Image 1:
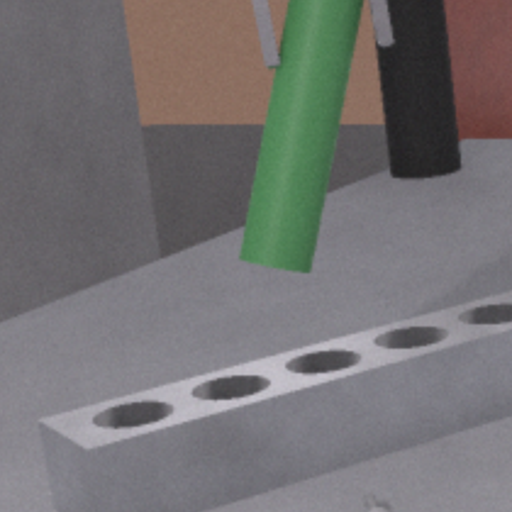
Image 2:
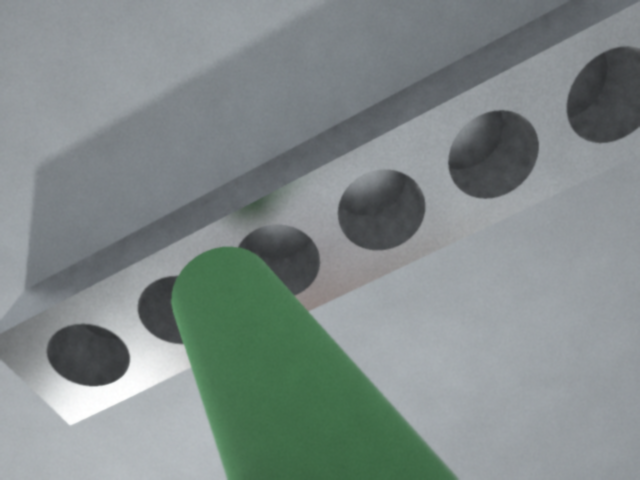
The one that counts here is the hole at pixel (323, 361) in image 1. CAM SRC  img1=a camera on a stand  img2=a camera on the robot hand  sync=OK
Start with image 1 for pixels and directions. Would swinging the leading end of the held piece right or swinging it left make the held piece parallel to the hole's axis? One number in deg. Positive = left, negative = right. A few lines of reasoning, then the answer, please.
Leading end at [275, 265]
50 mm back along its center line: [305, 109]
If it were straight, that would be at [254, 109]
The difference has a component of 50.0 px right
At about 3.2 px/mm, that's 50.0 / 3.2 = 15.6 mm
Its rear end leans asin(15.6 / 50) = 18° that way, so its leading end points left
Answer: -18
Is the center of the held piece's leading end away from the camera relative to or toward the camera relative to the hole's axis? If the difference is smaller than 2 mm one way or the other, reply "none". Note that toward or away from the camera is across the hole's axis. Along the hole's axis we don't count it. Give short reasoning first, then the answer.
Image 1: leading end at [275, 265], hole at [323, 361]
Image 2: leading end at [224, 295], hole at [277, 263]
Let g be the gap along the axis, d the offset away from image 1's camera, and s the offset to the right in image 1
s ≈ -11.4 mm
In image 1 it looks 32.1 mm out along the axis: 0.96 g + 0.28 d = 32.1
In image 2 it looks 7.3 mm out along the axis: 0.49 g - 0.87 d - 0.04 s = 7.3
Solving: g = 30.7 mm, d = 9.4 mm
Answer: Away
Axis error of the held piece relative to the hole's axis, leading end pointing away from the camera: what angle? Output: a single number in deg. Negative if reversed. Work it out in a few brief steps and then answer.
If it were straight, the held piece would be seen about 77° from end-on
It's seen about 86° from end-on
Its rear end leans 86 - 77 = 9° away from the camera, so its leading end points toward the camera
Answer: -9
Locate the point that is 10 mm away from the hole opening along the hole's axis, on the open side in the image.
[319, 331]
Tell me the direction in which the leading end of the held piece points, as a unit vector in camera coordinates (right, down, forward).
[-0.19, 0.98, 0.09]
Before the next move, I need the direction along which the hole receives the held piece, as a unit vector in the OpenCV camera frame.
[0.12, 0.96, 0.26]
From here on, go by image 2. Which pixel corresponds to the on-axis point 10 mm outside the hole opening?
[277, 281]
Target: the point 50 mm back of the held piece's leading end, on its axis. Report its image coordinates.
[302, 429]
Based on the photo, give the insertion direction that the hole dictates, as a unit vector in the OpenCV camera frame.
[-0.07, -0.46, 0.89]
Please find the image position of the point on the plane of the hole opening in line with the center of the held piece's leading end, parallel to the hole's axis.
[234, 234]
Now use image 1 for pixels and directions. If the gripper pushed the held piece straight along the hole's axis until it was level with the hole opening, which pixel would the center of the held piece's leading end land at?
[286, 357]
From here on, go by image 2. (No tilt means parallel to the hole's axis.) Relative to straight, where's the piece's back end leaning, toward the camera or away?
It's leaning toward the camera.
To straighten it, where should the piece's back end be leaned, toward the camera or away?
It should be leaned away from the camera.
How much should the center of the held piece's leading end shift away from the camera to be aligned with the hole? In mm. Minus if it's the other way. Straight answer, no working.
8.1
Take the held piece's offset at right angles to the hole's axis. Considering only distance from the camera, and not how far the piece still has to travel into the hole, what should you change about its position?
Move it farther from the camera
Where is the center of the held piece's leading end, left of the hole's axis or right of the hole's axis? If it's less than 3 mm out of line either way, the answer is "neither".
Left
